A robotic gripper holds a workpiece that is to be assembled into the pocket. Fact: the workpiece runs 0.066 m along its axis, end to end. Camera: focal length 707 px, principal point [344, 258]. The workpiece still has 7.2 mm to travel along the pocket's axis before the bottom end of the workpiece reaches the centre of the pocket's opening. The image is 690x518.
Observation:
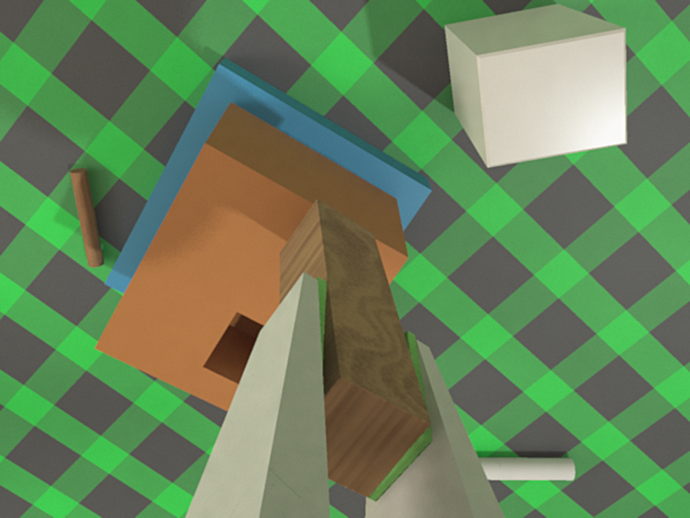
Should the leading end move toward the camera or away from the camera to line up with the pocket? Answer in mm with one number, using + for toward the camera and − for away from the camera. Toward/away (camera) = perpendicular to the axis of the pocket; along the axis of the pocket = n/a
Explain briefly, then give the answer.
Leading end at [326, 242], pocket at [252, 356]
Gap along the axis ≈ 7.2 mm
Pushed straight in, it lands at [327, 229]
Its miss has a component of 135.4 px toward the camera
Scale that way ≈ 3.73 px/mm
Offset = 135.4 / 3.73 = 36.3 mm
Answer: -36.3
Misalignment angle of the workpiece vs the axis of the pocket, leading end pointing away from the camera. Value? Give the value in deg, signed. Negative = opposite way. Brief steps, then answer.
If it were straight, the workpiece would be seen about 24° from end-on
It's seen about 24° from end-on
Its back end leans 24 - 24 = 0°
Answer: 0
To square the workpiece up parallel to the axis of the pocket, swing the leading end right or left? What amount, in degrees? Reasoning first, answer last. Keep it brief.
Leading end at [326, 242]
50 mm back along its center line: [345, 372]
If it were straight, that would be at [320, 374]
The difference has a component of 24.1 px right
At about 6.51 px/mm, that's 24.1 / 6.51 = 3.7 mm
Its back end leans asin(3.7 / 50) = 4° that way, so its leading end points left
Answer: right, 4°
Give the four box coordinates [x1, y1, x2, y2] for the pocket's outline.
[202, 311, 303, 398]
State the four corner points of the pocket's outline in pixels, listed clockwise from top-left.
[236, 311], [303, 345], [267, 398], [202, 366]
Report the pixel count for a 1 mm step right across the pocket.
4.1
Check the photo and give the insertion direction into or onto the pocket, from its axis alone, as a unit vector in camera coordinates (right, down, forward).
[0.00, -0.42, 0.91]
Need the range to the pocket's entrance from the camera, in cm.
17.7 cm
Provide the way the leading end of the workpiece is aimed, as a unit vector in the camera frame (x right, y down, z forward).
[-0.08, -0.42, 0.90]
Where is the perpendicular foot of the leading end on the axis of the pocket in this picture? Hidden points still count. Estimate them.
[249, 373]
